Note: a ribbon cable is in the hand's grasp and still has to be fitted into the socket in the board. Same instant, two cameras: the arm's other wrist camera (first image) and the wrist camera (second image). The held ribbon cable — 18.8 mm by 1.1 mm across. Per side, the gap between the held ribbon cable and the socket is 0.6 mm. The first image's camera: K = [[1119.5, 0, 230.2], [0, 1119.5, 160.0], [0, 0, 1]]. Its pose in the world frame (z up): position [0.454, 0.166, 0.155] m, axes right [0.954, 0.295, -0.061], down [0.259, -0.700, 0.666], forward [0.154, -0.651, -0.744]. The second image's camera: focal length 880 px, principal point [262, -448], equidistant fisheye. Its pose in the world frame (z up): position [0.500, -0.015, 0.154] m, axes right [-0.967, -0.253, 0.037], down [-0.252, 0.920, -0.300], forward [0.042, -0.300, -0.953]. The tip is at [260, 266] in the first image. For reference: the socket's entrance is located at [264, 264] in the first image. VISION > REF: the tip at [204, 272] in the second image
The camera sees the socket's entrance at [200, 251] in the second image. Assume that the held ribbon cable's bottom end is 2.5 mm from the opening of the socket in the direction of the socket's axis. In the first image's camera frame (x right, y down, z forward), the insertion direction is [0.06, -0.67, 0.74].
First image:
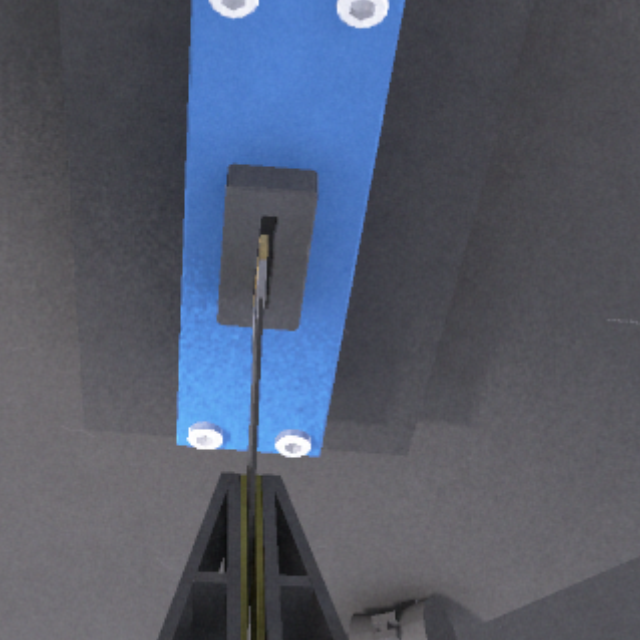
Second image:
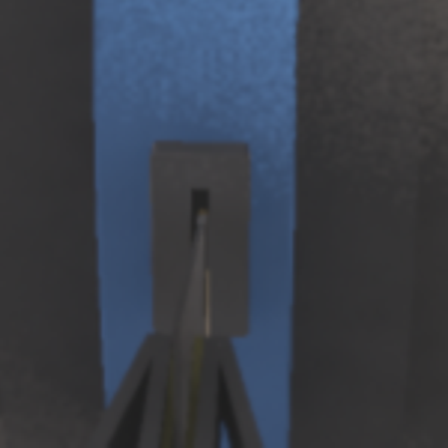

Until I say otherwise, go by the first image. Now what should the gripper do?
Swing the ribbon cable's tail end 14.4 deg toward the viewer, pivoting on its tip. Shift the ribbon cable 2.2 mm away from the viewer. Then guide it straight in.
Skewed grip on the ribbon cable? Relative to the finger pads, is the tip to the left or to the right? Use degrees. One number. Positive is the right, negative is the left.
1.3
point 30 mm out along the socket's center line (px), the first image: [255, 431]
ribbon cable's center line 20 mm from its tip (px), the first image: [254, 393]
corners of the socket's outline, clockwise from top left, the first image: [261, 217], [277, 218], [266, 307], [252, 306]
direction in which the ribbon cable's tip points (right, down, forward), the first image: [0.06, -0.83, 0.55]
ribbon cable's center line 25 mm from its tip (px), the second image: [194, 326]
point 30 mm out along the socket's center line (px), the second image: [192, 369]
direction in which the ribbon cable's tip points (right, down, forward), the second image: [-0.02, 0.53, 0.85]
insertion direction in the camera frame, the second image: [-0.04, 0.30, 0.95]
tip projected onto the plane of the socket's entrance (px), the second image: [204, 264]
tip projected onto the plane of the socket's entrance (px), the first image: [261, 254]
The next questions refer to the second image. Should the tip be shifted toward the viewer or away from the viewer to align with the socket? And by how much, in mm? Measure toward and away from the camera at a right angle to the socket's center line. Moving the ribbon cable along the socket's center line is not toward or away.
2.2 mm toward
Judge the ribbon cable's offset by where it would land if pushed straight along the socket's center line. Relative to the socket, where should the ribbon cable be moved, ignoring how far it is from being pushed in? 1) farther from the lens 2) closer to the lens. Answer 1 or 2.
2
